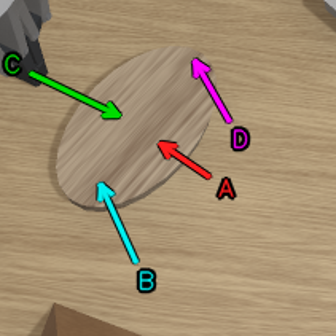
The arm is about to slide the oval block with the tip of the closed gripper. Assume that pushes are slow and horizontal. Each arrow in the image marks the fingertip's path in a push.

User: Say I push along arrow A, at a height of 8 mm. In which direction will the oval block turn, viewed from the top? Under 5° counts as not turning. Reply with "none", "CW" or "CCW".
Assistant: none
